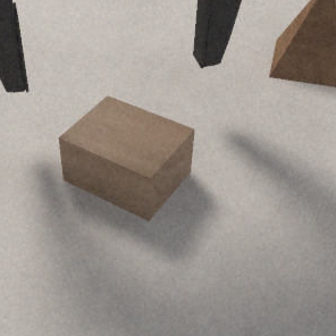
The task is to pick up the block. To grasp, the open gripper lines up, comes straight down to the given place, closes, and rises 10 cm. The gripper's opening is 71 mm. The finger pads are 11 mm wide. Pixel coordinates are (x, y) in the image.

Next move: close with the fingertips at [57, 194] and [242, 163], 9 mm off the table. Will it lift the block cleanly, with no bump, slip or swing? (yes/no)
no
